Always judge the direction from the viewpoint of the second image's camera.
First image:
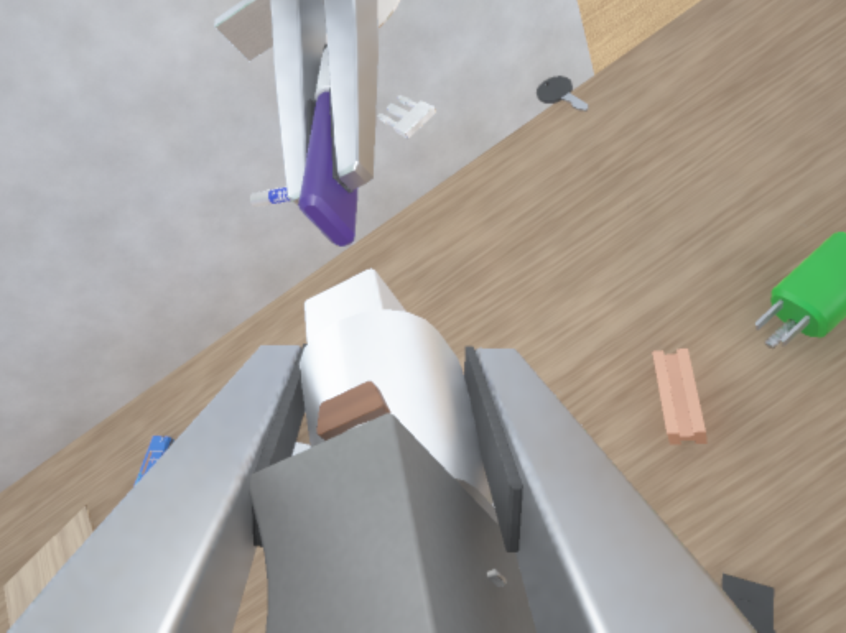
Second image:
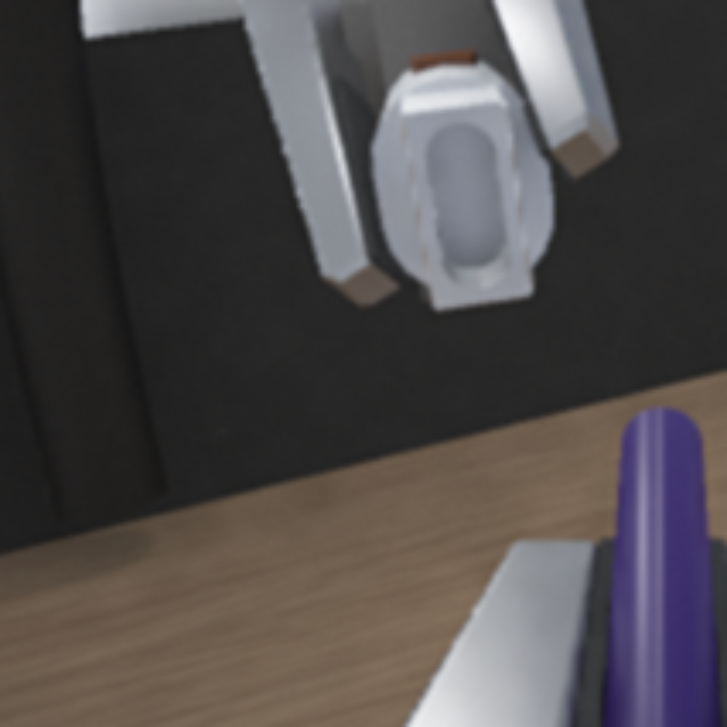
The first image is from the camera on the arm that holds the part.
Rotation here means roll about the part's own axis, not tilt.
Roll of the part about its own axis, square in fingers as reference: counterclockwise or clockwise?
clockwise

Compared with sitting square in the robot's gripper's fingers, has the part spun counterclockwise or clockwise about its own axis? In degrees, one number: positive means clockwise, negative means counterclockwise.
28
